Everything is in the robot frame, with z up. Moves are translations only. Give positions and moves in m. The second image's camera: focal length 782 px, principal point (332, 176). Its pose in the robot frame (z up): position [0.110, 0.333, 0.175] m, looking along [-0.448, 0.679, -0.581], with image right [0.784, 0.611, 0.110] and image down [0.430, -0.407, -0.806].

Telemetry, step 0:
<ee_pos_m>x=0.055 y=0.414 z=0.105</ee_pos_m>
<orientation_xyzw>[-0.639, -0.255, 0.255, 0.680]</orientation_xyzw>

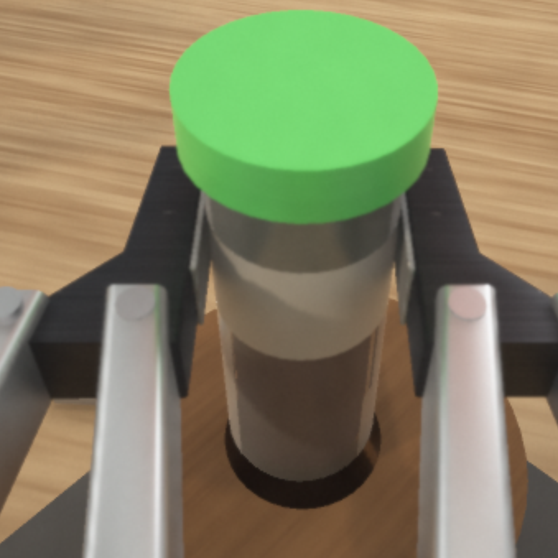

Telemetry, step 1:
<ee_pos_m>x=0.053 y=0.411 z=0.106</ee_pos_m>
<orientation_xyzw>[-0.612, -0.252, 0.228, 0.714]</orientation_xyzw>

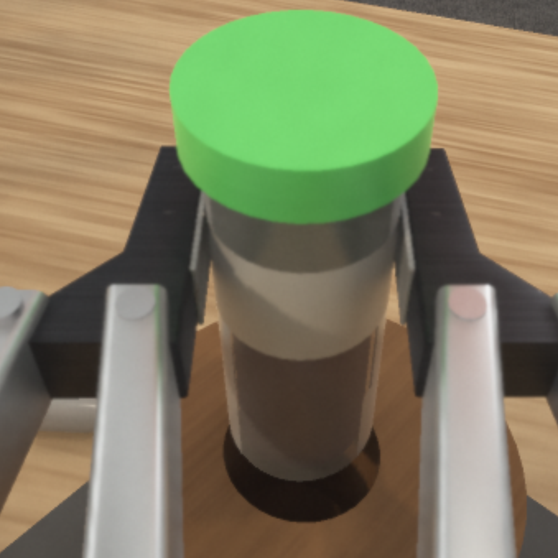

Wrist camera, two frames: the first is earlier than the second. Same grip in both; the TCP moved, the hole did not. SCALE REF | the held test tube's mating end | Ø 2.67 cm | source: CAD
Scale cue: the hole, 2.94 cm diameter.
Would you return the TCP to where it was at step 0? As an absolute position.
x=0.055 y=0.414 z=0.105
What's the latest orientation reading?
[-0.612, -0.252, 0.228, 0.714]
